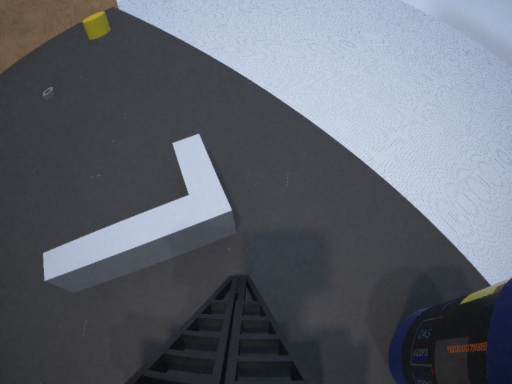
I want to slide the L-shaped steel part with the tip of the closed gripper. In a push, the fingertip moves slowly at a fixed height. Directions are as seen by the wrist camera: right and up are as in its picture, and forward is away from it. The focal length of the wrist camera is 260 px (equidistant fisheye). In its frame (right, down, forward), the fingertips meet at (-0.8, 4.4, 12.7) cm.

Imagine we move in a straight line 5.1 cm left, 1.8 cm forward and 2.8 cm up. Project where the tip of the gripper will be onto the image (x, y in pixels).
(155, 219)

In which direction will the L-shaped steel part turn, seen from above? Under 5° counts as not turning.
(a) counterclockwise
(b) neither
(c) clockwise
a
